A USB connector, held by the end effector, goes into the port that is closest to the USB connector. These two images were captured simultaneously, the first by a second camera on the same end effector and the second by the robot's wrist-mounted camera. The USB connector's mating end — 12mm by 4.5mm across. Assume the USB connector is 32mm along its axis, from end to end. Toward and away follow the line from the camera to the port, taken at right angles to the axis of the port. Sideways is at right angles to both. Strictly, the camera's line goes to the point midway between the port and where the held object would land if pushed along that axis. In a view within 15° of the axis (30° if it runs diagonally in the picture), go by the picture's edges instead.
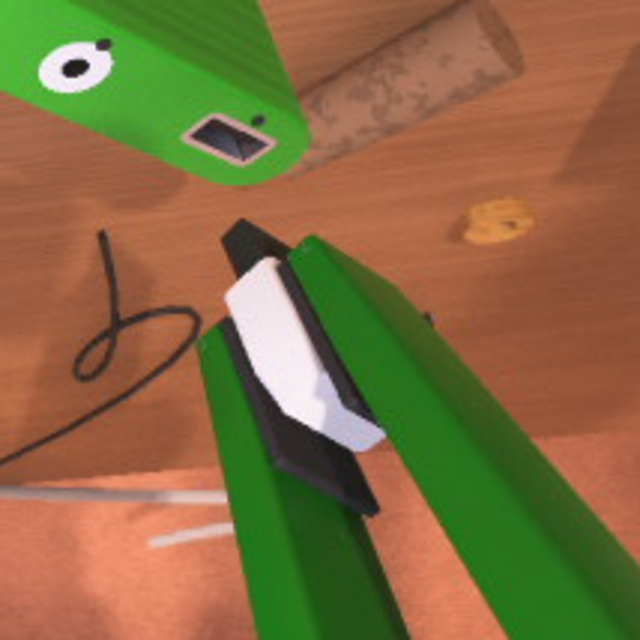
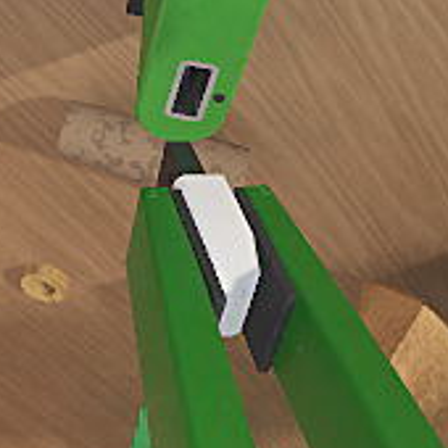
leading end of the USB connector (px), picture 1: [262, 247]
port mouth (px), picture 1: [229, 140]
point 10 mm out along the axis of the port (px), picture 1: [248, 196]
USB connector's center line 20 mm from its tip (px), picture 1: [308, 342]
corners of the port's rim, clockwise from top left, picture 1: [187, 136], [213, 117], [269, 144], [243, 161]
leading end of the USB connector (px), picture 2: [171, 170]
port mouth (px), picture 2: [191, 91]
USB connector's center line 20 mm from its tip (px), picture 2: [204, 247]
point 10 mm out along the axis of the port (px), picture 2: [189, 133]
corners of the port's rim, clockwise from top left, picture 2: [185, 64], [212, 69], [196, 117], [170, 112]
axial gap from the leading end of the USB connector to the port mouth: 16.2 mm
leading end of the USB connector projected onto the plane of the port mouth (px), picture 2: [175, 100]
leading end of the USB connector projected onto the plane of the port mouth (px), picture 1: [230, 154]
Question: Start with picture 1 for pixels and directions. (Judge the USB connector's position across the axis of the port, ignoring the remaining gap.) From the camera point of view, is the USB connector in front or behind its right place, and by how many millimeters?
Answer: Behind, 3.6 mm
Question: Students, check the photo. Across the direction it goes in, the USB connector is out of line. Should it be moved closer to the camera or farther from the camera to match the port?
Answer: Closer
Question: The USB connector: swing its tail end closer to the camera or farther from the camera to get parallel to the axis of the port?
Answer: farther
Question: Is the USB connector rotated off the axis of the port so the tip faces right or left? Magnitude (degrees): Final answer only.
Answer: 4° left
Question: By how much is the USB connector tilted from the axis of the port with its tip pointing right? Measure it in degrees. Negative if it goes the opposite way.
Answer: -4
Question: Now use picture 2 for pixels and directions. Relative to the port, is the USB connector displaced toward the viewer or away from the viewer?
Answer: Away from the viewer
